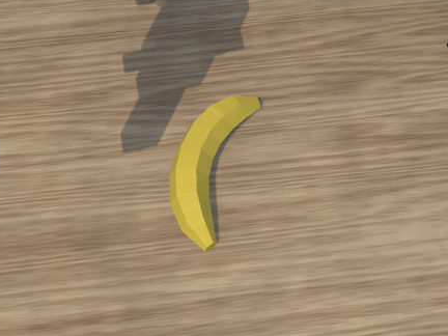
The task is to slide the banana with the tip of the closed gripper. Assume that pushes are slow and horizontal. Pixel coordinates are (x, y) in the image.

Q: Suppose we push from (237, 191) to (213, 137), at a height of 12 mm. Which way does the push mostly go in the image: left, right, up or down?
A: up

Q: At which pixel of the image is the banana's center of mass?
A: (204, 157)

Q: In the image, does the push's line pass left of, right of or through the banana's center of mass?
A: Right of it

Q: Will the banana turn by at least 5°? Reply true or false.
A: true
